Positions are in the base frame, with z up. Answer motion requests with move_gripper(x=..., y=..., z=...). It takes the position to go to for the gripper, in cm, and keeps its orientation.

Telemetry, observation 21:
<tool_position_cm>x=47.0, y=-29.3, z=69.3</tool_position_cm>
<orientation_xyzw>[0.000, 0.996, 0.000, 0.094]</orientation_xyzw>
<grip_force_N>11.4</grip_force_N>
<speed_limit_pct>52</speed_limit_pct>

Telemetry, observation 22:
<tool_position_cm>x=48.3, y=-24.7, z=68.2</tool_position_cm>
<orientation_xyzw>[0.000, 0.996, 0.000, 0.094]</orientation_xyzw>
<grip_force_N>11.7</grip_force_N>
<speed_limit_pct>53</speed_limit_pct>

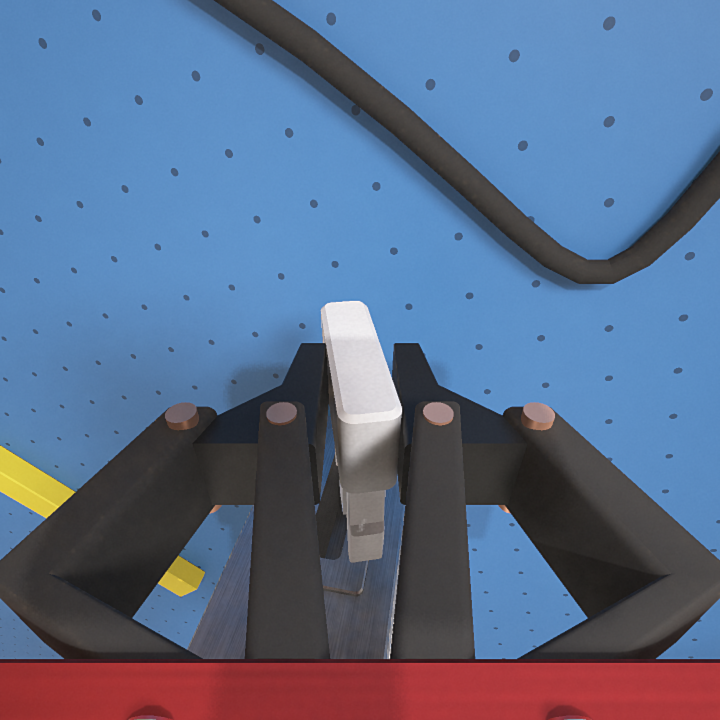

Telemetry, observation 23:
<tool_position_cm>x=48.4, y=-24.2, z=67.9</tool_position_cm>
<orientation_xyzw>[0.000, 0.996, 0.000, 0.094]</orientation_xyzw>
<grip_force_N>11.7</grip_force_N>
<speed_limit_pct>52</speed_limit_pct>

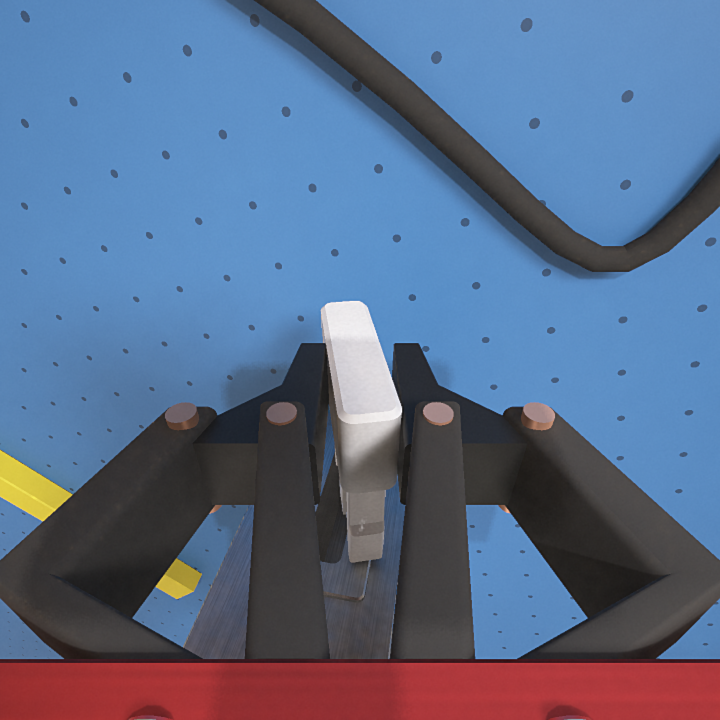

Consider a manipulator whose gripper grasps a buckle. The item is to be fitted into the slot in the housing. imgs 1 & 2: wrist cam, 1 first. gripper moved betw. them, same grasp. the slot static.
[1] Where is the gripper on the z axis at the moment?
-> 67.9

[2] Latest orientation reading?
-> [0.000, 0.996, 0.000, 0.094]
